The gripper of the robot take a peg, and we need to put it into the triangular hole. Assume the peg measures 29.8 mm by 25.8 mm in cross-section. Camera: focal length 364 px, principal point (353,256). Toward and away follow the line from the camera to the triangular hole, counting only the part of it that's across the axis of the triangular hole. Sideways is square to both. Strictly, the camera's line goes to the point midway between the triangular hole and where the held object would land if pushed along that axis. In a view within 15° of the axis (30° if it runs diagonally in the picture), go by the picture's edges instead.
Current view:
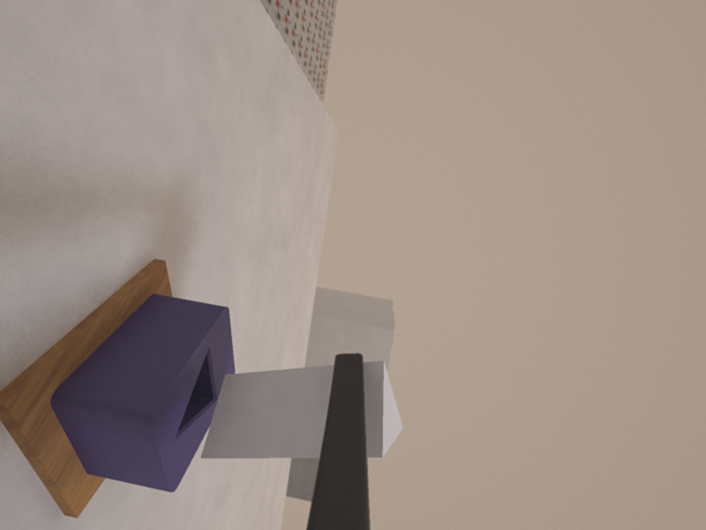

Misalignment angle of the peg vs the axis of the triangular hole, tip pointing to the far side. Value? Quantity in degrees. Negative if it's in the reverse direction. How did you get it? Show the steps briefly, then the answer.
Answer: If it were straight, the peg would be seen about 73° from end-on
It's seen about 52° from end-on
Its tail end leans 73 - 52 = 21° to the near side, so its tip points to the far side
So: +21
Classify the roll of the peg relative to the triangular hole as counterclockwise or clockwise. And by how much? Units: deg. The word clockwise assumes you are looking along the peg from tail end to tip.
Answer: 10° clockwise
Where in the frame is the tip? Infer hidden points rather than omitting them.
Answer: (227,420)
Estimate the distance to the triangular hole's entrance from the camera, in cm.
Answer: 16.4 cm
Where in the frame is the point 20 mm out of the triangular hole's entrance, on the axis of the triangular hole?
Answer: (251,403)
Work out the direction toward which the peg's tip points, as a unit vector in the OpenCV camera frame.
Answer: [-0.94, 0.17, 0.30]
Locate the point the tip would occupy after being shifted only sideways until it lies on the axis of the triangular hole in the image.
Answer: (231,399)
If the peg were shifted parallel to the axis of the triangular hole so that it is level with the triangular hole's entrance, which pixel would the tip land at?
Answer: (197,414)
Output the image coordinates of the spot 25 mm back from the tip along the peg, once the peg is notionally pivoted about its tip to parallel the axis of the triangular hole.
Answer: (289,433)
